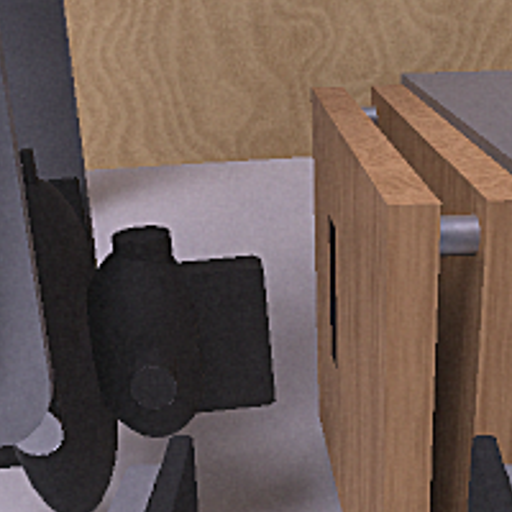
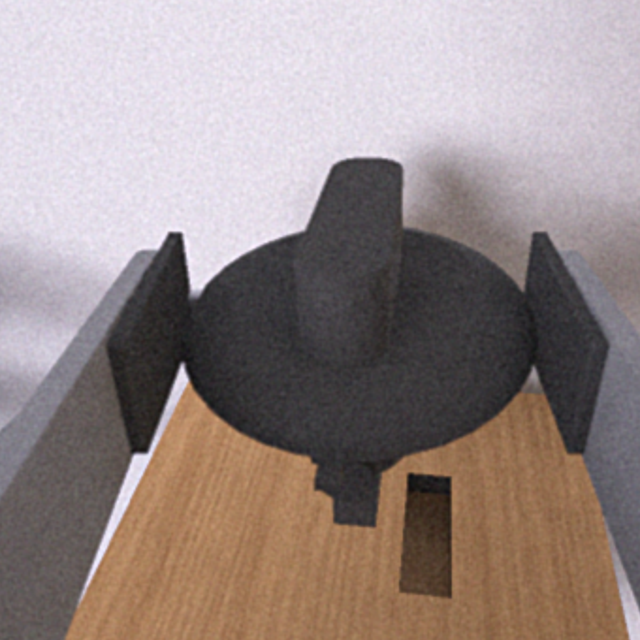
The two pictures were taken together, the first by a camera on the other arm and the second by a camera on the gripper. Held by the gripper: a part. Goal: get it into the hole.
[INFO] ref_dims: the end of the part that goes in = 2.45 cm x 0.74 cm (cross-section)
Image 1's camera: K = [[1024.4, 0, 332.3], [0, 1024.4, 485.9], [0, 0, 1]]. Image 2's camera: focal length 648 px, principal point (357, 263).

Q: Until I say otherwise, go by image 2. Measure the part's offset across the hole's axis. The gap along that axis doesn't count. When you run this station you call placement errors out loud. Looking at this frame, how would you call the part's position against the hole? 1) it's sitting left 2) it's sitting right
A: 1
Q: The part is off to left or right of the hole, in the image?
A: Left
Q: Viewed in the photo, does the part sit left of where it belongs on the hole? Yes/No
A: Yes
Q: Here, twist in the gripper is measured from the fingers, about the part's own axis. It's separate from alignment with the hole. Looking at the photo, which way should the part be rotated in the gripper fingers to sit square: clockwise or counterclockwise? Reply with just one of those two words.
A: counterclockwise
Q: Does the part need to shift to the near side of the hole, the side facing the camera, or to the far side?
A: near
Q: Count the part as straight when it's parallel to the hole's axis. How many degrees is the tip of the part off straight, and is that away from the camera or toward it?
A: 3°, toward the camera
